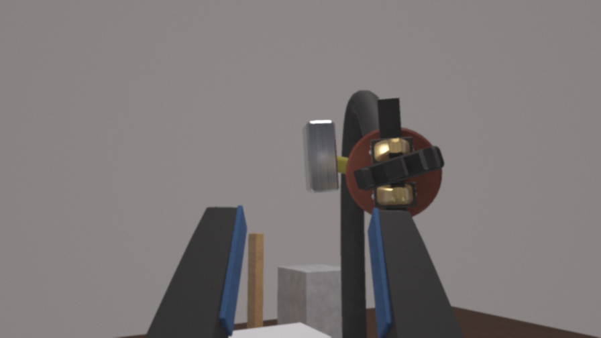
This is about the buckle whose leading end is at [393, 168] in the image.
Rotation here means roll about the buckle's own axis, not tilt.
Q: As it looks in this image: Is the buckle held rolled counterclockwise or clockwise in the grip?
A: counterclockwise
